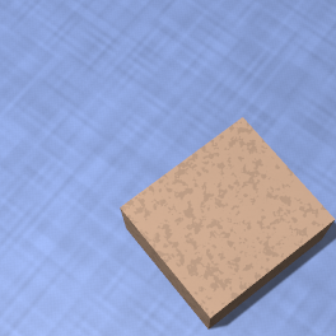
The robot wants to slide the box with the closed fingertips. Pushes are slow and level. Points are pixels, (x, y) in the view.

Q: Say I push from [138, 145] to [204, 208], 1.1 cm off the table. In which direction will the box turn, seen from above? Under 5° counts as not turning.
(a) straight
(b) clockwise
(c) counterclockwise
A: a
